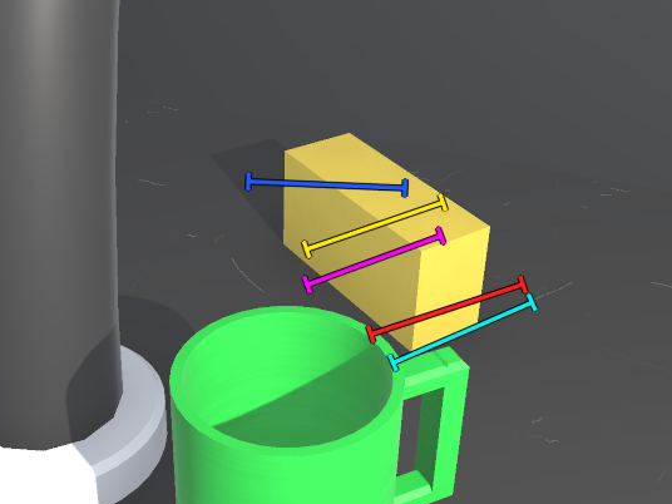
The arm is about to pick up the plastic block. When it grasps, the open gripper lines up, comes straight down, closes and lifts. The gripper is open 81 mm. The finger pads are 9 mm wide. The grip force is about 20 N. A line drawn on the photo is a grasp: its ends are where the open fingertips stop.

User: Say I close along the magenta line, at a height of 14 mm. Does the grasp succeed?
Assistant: Yes.
